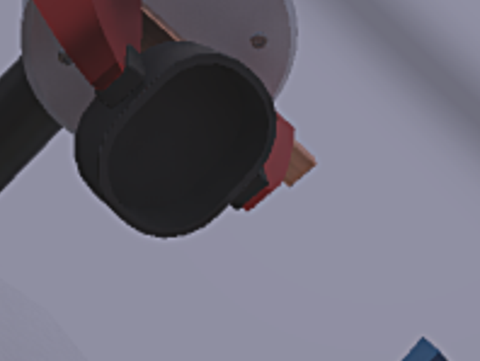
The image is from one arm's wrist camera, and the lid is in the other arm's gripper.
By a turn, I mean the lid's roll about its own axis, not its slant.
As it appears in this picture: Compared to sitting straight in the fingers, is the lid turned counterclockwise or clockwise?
clockwise
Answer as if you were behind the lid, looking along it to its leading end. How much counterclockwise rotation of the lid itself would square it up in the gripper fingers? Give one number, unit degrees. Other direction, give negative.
-5
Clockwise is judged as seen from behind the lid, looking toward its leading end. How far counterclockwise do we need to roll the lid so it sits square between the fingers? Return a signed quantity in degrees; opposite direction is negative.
-5
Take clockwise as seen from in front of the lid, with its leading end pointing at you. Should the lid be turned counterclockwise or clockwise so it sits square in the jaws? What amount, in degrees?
counterclockwise, 5°
